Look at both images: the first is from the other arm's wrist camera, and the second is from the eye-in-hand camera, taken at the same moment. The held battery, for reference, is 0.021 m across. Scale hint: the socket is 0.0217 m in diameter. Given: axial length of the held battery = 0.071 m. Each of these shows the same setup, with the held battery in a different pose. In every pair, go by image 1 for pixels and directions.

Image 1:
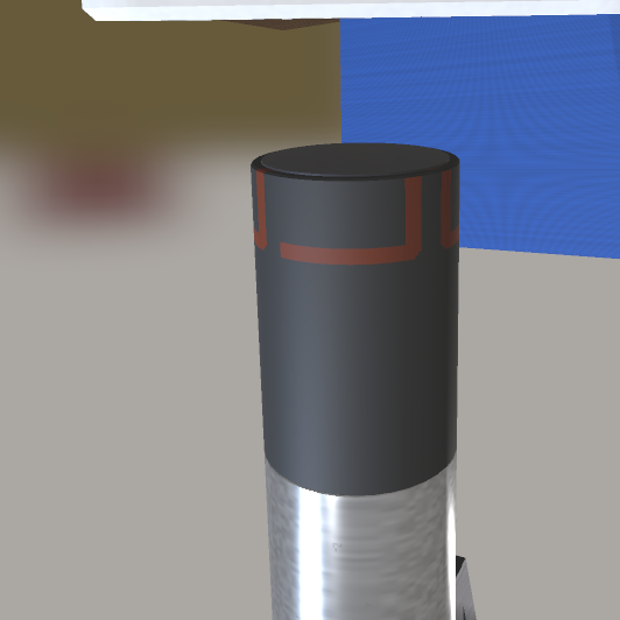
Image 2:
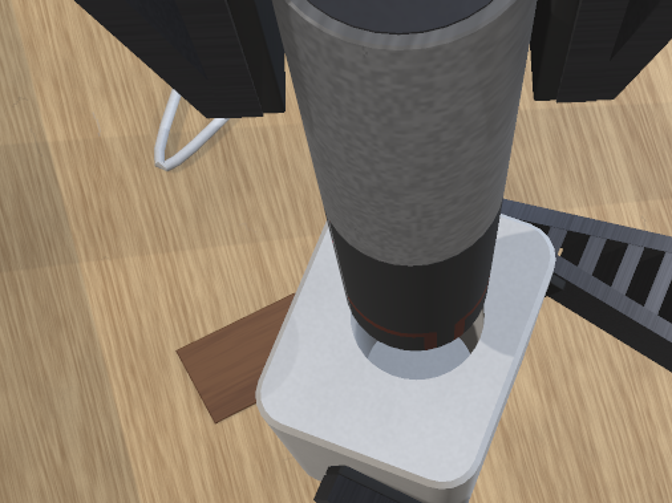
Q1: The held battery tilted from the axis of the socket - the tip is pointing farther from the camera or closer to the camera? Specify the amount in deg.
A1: 0 degrees
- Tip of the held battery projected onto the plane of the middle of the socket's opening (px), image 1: (352, 17)

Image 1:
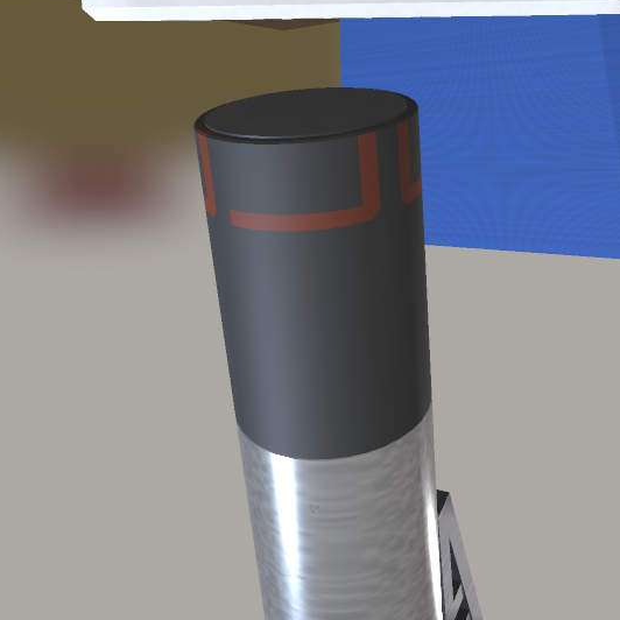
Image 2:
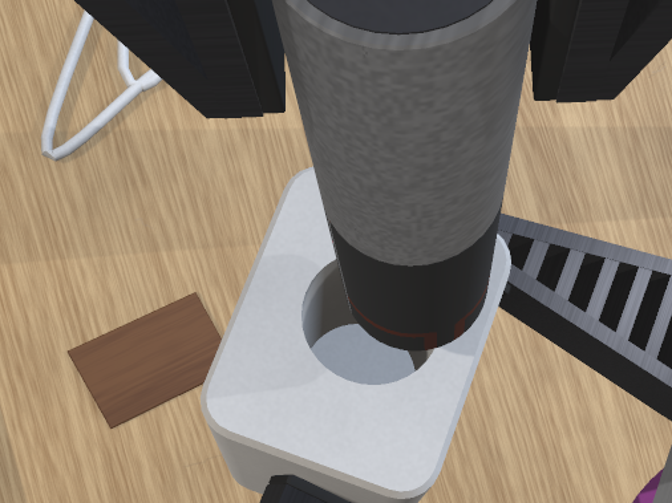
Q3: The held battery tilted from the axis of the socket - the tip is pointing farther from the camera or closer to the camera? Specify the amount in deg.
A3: 7 degrees closer
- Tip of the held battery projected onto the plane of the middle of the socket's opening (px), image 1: (303, 18)

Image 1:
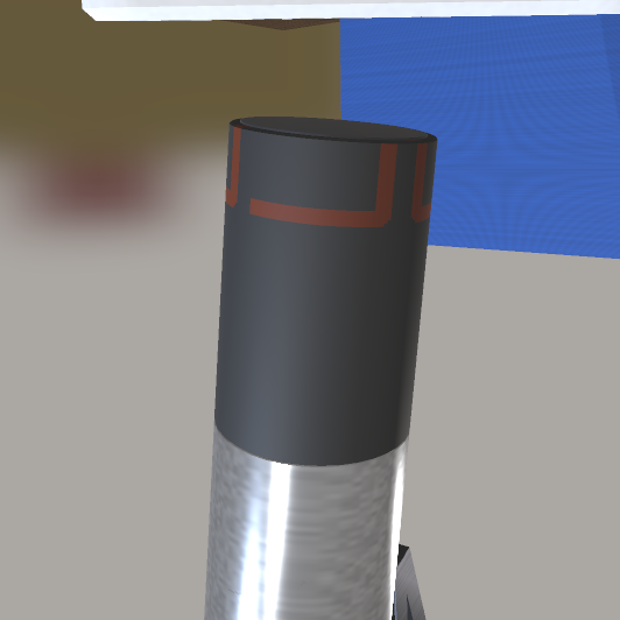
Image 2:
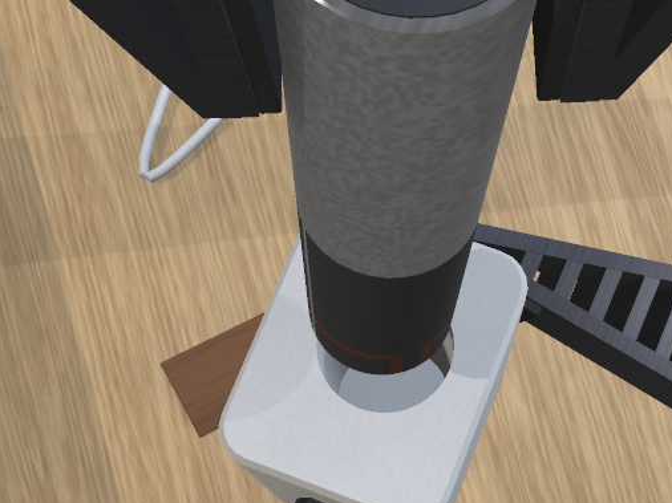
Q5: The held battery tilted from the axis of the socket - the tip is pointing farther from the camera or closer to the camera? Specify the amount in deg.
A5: 3 degrees farther
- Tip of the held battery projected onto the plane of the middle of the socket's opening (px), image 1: (331, 18)

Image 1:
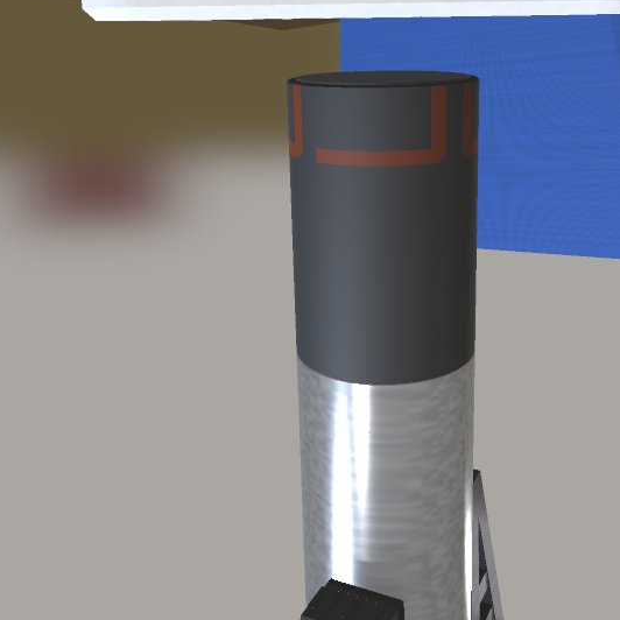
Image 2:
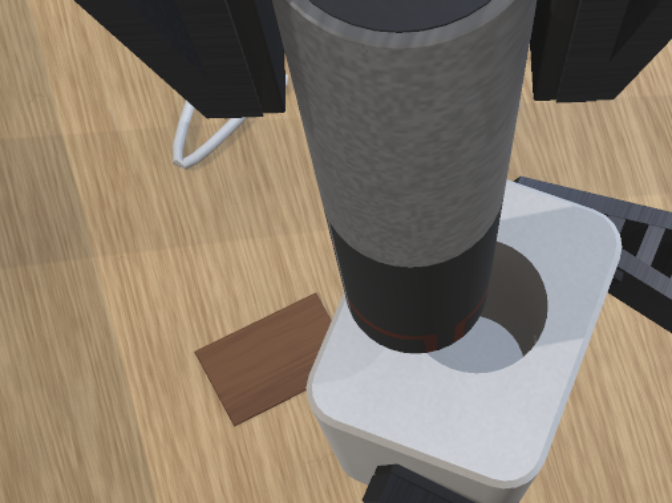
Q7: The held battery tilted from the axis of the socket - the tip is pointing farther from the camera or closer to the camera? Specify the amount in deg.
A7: 0 degrees
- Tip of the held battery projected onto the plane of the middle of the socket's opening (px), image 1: (382, 17)

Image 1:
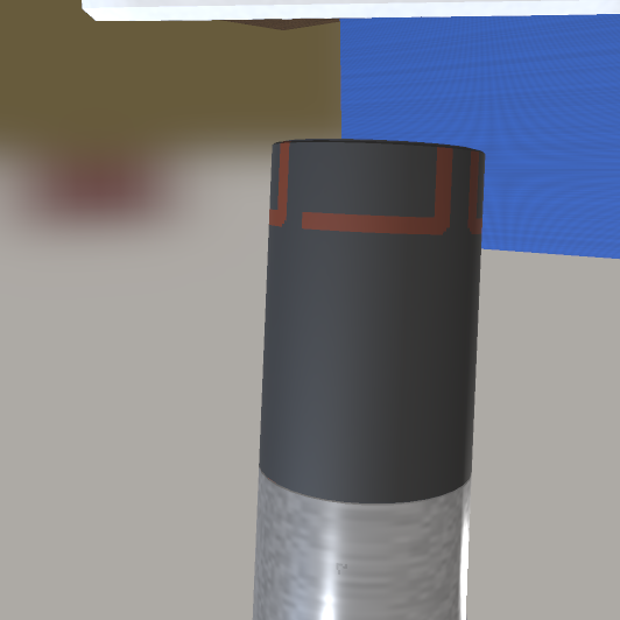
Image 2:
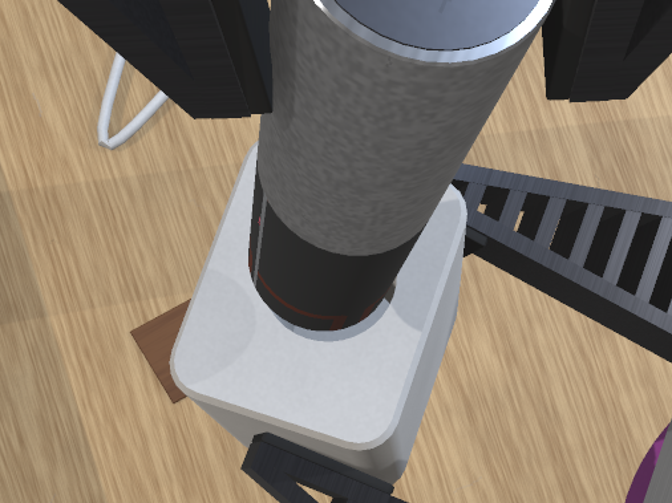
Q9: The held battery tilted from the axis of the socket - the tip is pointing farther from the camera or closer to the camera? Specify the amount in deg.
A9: 13 degrees farther
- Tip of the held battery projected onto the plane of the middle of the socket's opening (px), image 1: (377, 17)

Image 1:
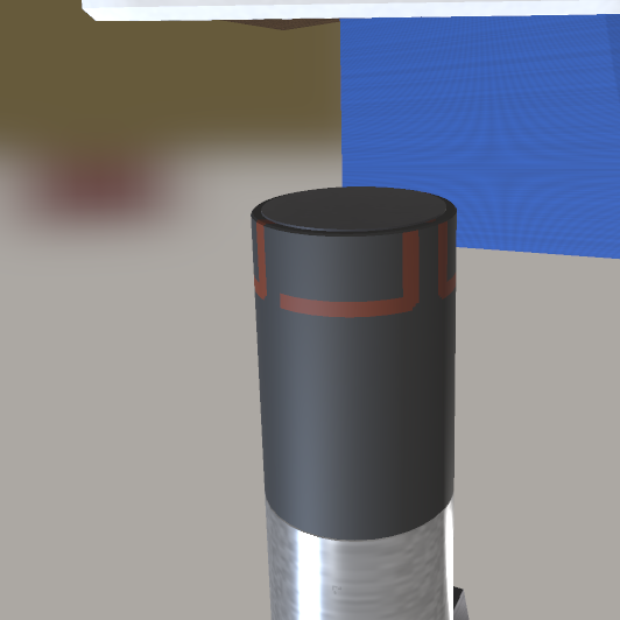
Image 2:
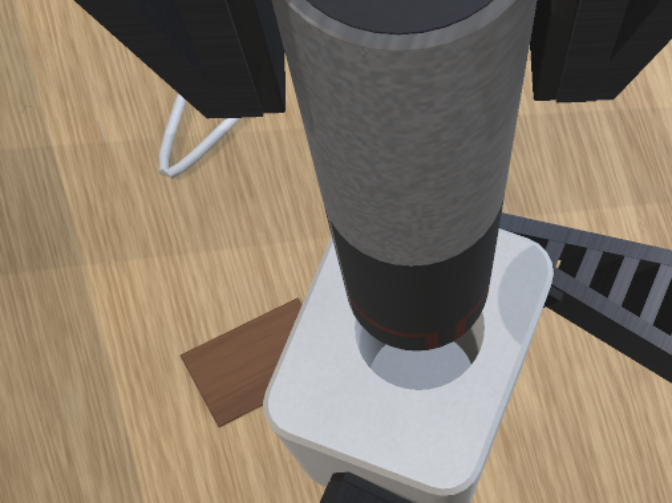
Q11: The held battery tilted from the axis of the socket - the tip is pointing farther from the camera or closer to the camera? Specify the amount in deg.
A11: 0 degrees
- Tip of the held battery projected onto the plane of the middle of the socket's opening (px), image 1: (350, 17)
